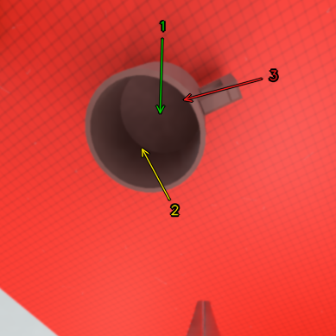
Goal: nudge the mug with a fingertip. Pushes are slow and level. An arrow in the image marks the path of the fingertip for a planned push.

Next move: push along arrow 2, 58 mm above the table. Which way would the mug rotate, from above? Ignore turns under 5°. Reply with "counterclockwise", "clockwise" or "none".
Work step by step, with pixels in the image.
The push goes from (169, 199) to (142, 149).
In the image, it goes mostly up.
The center of mass is at (162, 117). Projected to the push's height, it's at (159, 123).
The push's line passes left of the center of mass.
Pushing up, left of the center of mass, turns it clockwise.
Answer: clockwise
